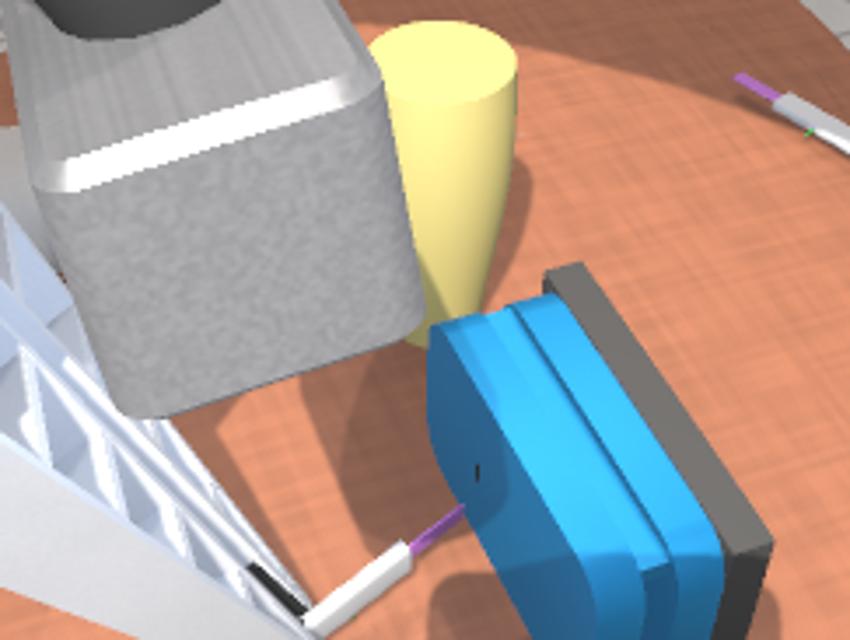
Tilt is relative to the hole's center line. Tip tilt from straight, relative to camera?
11° away from the camera.
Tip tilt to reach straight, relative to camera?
11° toward the camera.
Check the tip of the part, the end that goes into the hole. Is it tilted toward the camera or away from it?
Away from it
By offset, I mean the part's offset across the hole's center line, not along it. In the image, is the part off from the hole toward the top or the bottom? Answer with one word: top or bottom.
bottom
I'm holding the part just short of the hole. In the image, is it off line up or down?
down
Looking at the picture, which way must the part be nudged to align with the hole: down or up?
Up
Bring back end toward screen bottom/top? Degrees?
Toward screen top, 18°
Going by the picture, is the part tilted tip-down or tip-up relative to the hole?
tip-up
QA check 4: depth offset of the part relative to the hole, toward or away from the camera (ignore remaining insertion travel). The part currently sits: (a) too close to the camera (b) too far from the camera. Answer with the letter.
b
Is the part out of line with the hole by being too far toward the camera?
No
